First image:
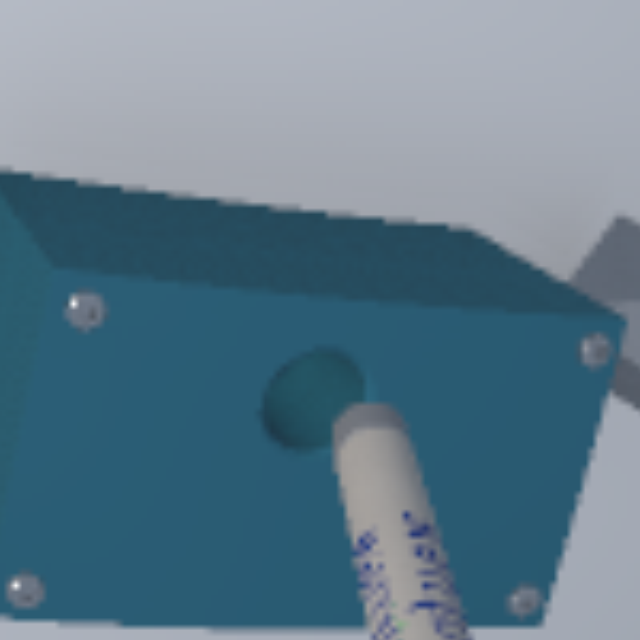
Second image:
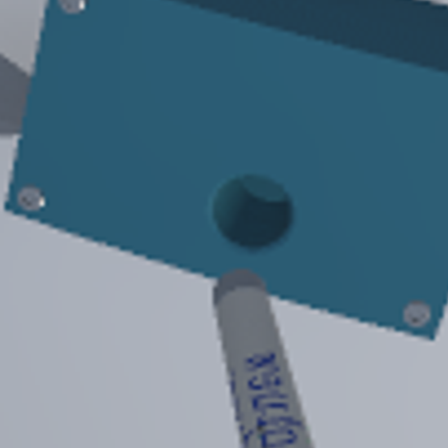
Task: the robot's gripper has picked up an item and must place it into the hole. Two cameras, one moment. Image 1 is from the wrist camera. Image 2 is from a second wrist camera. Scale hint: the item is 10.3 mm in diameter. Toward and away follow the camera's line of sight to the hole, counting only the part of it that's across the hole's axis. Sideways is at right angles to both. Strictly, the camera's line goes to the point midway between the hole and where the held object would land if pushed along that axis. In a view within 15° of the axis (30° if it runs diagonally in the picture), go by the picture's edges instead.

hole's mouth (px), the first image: (318, 404)
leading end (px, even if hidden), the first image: (367, 432)
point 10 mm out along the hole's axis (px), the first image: (343, 429)
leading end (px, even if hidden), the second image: (238, 291)
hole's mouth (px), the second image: (250, 214)
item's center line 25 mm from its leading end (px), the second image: (254, 354)
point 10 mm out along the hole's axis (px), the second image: (241, 233)
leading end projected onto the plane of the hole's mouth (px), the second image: (260, 240)
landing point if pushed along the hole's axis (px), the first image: (304, 372)
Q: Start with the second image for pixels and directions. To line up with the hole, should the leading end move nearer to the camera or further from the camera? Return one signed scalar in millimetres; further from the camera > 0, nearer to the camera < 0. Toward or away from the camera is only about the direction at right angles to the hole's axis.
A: -4.6
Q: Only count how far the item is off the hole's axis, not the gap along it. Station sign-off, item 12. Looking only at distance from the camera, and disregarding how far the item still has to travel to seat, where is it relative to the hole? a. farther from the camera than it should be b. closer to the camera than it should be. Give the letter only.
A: a
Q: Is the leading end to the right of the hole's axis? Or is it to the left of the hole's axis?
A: right
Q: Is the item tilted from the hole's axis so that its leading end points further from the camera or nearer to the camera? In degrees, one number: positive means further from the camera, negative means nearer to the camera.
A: 7
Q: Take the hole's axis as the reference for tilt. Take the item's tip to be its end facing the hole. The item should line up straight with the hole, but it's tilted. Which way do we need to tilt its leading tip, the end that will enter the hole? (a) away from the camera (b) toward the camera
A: b
